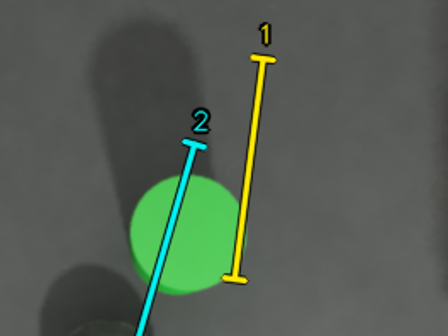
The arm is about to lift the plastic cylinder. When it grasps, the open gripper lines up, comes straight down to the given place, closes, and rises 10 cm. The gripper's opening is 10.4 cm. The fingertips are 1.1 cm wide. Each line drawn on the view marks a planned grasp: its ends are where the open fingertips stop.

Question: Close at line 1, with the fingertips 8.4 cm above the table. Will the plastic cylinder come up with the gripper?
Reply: No
